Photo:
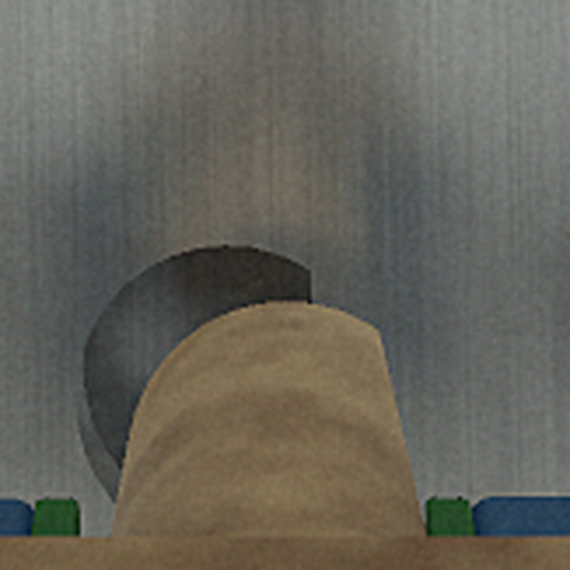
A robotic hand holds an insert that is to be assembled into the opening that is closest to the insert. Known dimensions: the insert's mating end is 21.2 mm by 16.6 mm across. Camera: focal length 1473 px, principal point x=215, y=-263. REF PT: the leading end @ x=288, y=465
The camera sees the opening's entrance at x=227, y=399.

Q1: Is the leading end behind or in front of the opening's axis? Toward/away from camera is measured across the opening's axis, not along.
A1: behind
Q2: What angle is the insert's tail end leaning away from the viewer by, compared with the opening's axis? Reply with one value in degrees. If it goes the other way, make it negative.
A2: 0
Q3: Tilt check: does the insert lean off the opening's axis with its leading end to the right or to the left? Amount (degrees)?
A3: 0°
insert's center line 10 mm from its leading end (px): x=292, y=543
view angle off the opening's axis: 22°
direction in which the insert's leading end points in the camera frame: [0.03, 0.04, 1.00]
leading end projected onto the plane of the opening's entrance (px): x=285, y=413
